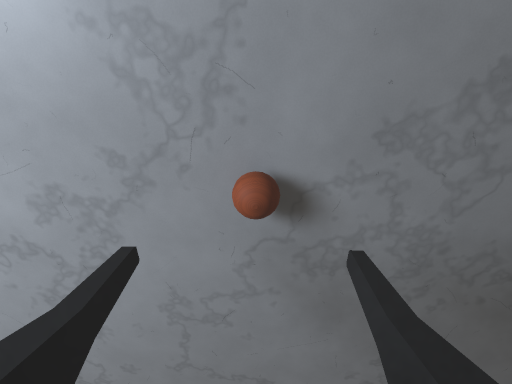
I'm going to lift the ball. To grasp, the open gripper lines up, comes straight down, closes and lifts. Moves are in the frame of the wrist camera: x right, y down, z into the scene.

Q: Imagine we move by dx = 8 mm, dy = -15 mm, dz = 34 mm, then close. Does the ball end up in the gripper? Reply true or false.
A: false

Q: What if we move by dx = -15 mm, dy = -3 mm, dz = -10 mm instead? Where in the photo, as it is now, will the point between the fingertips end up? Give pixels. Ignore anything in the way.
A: (209, 255)

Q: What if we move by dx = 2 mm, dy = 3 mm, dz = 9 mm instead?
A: (246, 257)

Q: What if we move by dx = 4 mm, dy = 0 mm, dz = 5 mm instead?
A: (250, 252)

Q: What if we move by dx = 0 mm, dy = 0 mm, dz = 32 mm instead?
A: (244, 242)
